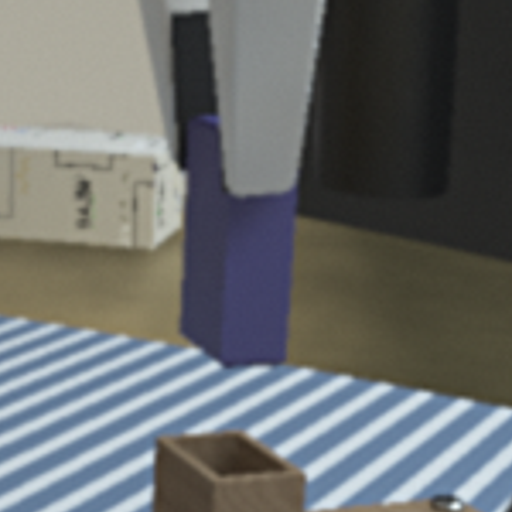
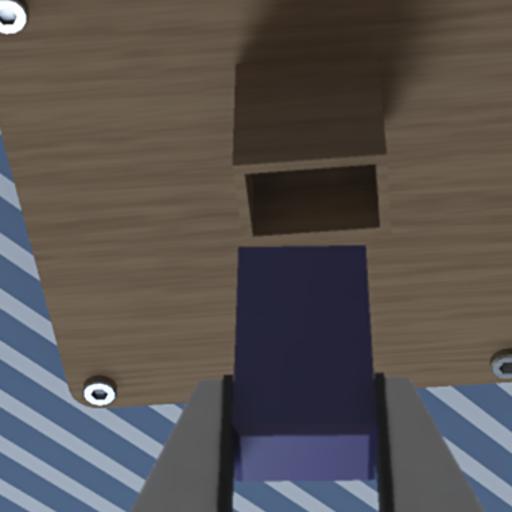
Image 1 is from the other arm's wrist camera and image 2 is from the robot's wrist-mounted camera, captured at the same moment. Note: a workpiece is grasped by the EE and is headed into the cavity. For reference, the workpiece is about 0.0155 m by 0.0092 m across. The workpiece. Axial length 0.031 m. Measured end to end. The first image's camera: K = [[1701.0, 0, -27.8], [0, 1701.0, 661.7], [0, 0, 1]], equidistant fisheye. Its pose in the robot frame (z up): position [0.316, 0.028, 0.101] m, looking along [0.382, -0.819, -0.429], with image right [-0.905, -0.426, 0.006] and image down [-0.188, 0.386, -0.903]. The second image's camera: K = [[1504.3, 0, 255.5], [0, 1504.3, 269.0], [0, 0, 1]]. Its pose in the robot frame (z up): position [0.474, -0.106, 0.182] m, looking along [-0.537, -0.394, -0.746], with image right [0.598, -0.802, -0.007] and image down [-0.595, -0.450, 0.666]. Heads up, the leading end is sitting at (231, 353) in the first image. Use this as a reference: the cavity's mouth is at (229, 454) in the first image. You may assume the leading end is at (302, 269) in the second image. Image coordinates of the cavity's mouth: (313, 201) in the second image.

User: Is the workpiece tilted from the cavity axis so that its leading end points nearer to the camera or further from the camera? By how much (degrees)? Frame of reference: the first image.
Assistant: 0 deg
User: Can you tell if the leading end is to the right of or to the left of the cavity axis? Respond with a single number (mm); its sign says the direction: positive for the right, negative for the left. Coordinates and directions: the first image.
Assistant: -1
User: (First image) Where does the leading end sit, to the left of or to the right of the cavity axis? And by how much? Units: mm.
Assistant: Left, 1 mm
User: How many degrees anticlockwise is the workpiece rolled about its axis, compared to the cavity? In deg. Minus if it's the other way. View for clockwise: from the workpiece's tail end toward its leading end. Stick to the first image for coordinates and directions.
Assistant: -4
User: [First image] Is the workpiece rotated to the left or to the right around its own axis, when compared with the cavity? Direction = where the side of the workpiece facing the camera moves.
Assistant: Left
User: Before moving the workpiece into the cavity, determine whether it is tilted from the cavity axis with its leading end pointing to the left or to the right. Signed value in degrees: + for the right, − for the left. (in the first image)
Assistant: 0
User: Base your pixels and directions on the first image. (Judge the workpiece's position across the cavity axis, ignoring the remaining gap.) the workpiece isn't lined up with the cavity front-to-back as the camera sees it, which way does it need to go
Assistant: back, away from the camera
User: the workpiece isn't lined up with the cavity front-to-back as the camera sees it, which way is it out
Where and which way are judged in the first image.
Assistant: forward, toward the camera
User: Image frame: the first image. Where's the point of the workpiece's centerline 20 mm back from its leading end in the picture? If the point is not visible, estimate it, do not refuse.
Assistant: (239, 205)
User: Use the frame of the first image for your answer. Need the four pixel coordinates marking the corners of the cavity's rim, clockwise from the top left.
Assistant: (168, 438), (237, 433), (292, 471), (220, 477)
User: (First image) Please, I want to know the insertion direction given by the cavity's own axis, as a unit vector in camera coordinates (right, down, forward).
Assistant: [-0.01, 0.90, 0.43]
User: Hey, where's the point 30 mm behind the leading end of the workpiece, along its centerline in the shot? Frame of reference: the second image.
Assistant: (304, 452)
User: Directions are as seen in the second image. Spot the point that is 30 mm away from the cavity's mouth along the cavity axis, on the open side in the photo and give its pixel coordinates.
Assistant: (318, 363)
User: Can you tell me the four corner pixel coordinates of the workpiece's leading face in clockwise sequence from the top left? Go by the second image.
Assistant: (245, 247), (358, 245), (357, 290), (247, 292)
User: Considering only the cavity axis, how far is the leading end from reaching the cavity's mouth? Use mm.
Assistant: 15 mm
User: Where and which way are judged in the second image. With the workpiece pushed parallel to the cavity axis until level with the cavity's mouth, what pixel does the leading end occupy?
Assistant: (300, 193)
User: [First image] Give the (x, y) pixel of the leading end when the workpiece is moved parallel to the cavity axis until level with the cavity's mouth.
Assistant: (224, 458)
